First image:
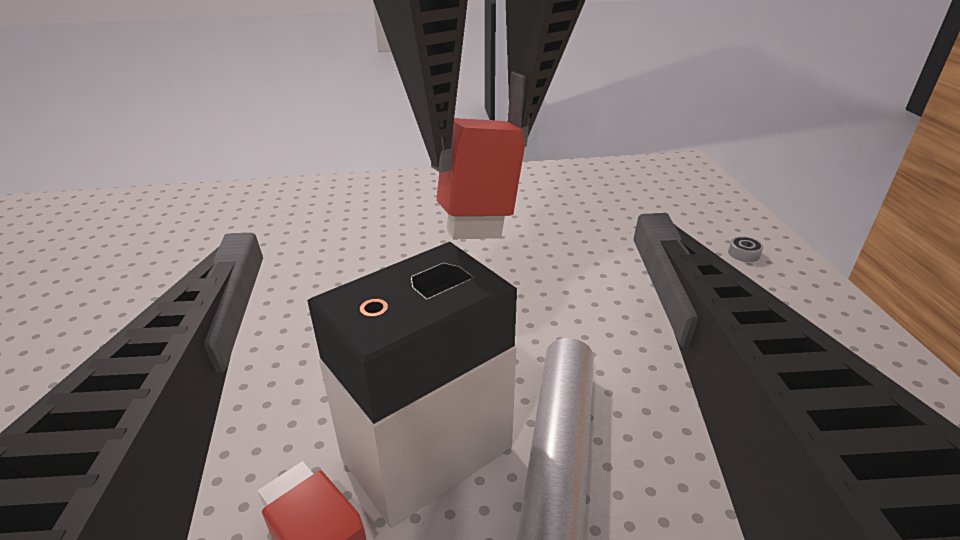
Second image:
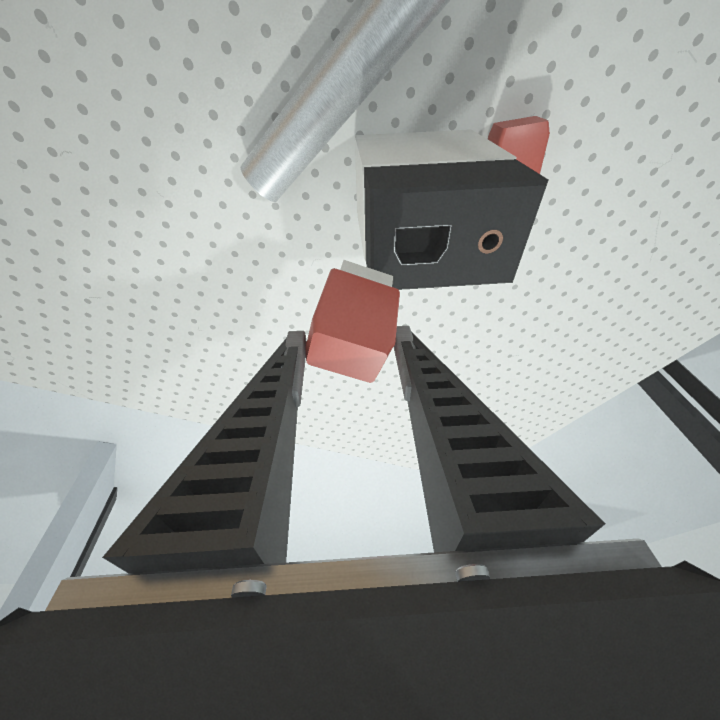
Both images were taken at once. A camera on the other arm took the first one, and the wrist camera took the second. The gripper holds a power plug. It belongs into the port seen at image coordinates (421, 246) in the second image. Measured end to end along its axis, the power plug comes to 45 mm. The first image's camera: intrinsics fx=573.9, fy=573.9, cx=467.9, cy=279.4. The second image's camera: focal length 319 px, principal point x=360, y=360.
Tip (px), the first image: x=471, y=232
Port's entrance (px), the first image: x=438, y=278
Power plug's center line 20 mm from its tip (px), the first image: x=477, y=185
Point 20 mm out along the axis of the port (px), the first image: x=436, y=234
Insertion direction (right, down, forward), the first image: [0.02, 0.81, 0.58]
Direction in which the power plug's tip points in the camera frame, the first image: [-0.12, 0.89, 0.43]
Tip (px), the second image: x=363, y=282
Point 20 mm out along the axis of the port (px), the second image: x=432, y=270
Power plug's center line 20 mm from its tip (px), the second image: x=356, y=312
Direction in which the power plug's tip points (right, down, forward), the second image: [0.14, -0.73, 0.67]
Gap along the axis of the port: 6.6 mm
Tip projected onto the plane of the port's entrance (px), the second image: x=362, y=274
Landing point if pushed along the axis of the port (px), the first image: x=471, y=245

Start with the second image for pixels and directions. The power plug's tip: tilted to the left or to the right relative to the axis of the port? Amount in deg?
Right, 12.3 degrees

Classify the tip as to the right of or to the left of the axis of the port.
Left

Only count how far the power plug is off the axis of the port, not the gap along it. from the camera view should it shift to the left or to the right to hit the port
to the right

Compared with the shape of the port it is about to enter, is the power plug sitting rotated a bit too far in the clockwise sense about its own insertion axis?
Yes

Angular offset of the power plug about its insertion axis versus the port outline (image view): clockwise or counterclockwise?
clockwise

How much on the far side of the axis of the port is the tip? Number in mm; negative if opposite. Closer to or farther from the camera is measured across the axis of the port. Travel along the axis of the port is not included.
3.8

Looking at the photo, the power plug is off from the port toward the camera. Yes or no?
No

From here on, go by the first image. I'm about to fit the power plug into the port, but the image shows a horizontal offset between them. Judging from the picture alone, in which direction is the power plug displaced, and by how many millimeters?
Right, 13.6 mm.
